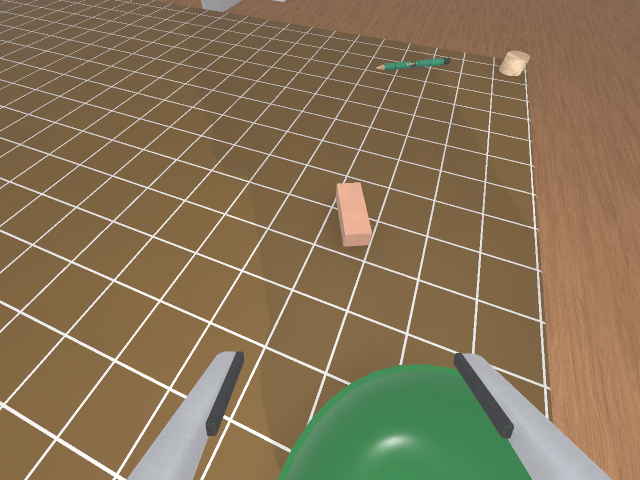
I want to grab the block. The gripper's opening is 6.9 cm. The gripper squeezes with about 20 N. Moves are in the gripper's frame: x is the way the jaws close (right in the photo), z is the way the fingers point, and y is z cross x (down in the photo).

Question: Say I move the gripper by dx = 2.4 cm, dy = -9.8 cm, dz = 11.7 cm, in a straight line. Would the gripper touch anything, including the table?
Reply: No

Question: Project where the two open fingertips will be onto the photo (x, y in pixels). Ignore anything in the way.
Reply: [319, 100] and [426, 101]

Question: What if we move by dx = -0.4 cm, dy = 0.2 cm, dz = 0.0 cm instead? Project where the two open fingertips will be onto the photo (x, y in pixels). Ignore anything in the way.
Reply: [231, 361] and [438, 363]

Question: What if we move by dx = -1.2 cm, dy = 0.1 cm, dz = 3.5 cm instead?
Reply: [239, 302] and [389, 303]

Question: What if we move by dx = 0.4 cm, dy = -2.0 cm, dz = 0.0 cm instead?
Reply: [253, 301] and [478, 303]
